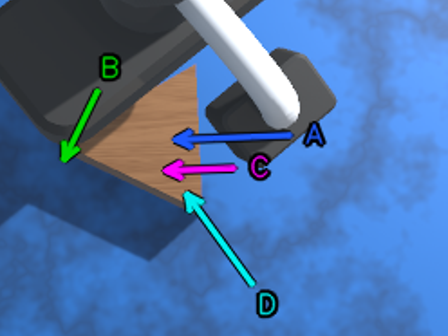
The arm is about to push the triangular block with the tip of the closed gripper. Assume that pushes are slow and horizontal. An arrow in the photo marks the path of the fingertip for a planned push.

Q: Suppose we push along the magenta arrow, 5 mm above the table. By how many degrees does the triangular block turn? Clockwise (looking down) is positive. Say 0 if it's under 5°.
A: 38
